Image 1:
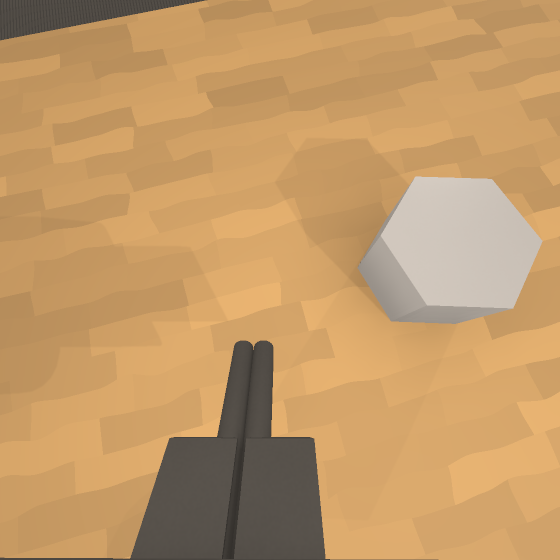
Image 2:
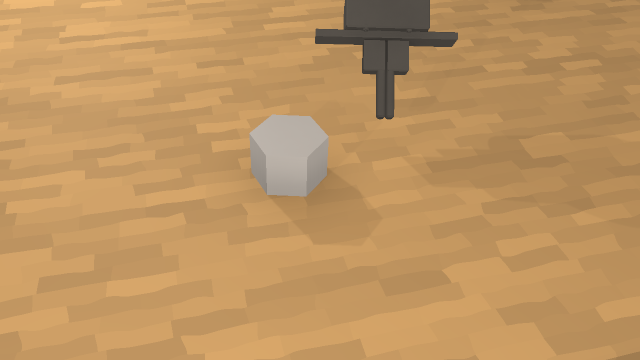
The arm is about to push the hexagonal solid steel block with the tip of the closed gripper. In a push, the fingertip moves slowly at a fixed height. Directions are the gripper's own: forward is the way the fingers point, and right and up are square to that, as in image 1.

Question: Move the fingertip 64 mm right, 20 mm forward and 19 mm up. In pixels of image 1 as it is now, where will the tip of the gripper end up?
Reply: (423, 277)

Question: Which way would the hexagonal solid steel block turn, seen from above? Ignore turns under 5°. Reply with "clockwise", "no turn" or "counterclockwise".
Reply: counterclockwise
